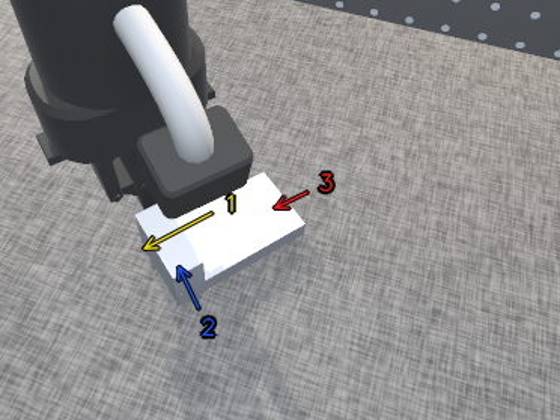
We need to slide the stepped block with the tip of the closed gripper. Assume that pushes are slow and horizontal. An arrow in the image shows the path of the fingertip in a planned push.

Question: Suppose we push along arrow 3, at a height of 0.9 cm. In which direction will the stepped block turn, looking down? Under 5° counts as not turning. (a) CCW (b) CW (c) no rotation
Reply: c
